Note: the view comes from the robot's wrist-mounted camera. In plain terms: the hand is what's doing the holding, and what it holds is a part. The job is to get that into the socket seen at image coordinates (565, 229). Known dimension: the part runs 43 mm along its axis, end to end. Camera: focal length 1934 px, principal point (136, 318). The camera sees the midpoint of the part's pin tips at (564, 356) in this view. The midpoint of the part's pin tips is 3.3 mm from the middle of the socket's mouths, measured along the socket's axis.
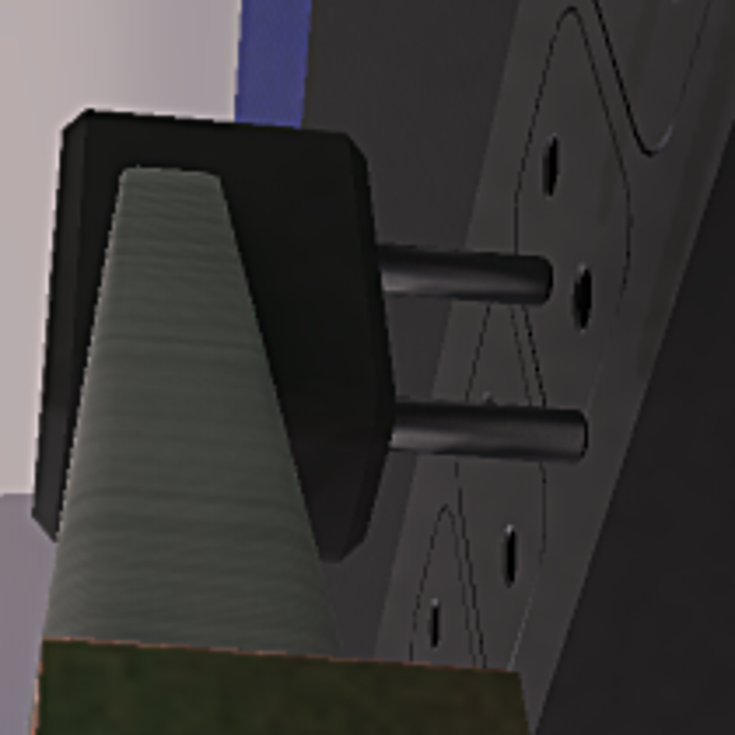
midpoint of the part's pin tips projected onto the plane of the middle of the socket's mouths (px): (603, 358)
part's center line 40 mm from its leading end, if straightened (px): (83, 331)
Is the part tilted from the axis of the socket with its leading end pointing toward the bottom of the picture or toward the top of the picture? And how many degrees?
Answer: down, 2 degrees
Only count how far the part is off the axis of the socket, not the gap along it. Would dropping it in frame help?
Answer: No
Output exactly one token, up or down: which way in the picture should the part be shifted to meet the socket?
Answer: up
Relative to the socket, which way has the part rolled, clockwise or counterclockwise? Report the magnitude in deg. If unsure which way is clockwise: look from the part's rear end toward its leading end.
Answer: 0 degrees
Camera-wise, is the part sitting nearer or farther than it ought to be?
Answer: nearer
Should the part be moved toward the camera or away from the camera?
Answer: away from the camera
